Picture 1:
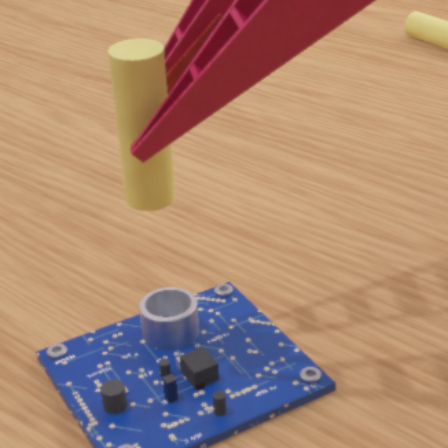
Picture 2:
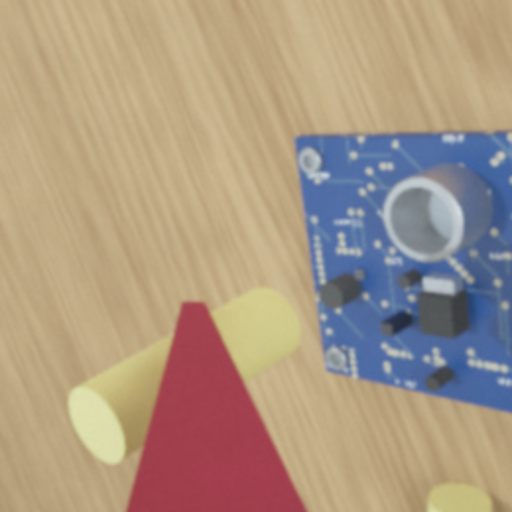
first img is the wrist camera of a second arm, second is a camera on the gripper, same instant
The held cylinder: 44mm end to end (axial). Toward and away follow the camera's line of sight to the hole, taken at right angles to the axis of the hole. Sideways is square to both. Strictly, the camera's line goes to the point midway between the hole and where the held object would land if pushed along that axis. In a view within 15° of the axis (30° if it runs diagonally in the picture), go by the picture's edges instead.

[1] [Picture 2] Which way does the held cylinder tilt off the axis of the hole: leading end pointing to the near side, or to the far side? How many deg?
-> Near side, 2°
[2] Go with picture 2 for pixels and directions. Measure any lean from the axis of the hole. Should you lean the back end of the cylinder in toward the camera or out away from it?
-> toward
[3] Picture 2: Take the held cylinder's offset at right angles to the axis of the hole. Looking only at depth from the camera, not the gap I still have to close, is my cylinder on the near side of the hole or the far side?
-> It's on the far side.
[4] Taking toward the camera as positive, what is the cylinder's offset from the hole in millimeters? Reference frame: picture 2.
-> -7.9 mm
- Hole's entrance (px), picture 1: x=168, y=303
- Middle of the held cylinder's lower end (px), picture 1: x=150, y=197
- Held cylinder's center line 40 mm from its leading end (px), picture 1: x=137, y=65
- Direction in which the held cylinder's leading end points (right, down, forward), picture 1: [0.03, 0.81, 0.59]
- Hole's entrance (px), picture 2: x=420, y=221
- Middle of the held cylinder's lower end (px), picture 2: x=271, y=321
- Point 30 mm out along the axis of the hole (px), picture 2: x=332, y=267
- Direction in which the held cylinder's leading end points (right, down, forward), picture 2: [0.77, -0.38, 0.52]
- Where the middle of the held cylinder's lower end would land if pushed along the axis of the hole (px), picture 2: x=402, y=249
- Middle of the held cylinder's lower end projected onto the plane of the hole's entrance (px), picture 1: x=162, y=319
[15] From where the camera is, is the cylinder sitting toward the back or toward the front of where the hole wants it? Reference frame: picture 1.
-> front
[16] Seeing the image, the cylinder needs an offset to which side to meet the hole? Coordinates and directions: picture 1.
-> The right
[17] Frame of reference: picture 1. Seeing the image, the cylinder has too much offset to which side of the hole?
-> The left
